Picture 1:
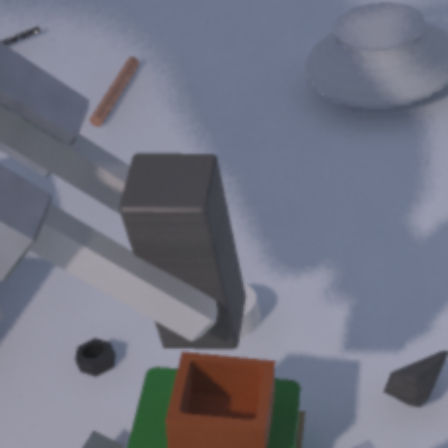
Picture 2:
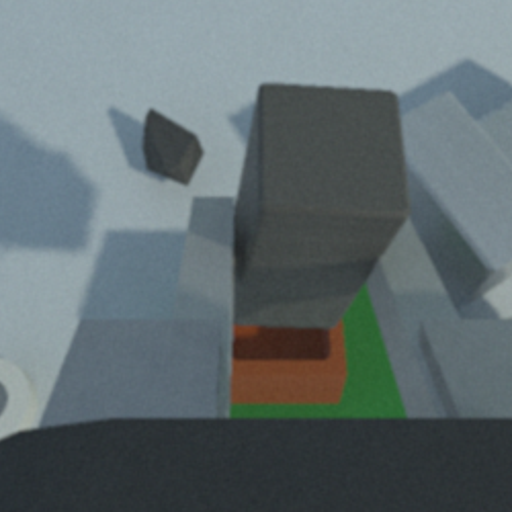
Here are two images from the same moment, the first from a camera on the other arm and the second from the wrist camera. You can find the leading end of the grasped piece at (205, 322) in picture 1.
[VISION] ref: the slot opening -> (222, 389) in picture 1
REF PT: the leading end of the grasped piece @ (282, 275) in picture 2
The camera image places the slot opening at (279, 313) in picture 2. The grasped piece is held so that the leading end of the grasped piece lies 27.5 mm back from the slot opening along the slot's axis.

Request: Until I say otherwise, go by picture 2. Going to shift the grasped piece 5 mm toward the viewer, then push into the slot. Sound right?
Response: No. That move goes the wrong way. Swing the grasped piece's back end 6 degrees to the left and 7 degrees away from the viewer, pivoting on its leading end. Move the grasped piece 5 mm away from the viewer. Then push it straight in.
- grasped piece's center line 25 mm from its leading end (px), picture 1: (189, 261)
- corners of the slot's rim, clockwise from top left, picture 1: (190, 359), (264, 366), (255, 420), (178, 413)
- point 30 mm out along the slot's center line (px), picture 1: (221, 319)
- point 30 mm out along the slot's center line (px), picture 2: (284, 249)
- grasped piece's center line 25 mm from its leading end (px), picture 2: (301, 226)
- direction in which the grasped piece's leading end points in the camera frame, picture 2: [-0.10, 0.51, 0.86]
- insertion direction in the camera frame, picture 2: [0.00, 0.62, 0.78]
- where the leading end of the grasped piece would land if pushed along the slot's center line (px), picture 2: (277, 332)
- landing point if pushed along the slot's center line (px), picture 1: (207, 386)
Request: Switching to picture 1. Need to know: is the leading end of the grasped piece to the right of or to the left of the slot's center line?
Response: left
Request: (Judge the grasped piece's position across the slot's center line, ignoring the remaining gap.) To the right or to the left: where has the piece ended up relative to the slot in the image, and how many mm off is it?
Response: To the left, 5 mm
